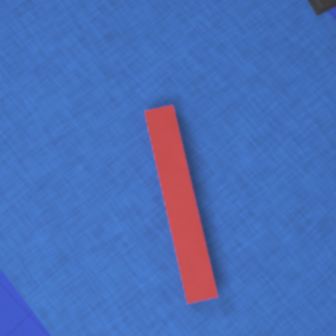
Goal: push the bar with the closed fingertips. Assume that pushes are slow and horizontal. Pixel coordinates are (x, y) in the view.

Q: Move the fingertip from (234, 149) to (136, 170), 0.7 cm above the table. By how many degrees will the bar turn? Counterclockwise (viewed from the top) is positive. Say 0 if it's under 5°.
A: 32
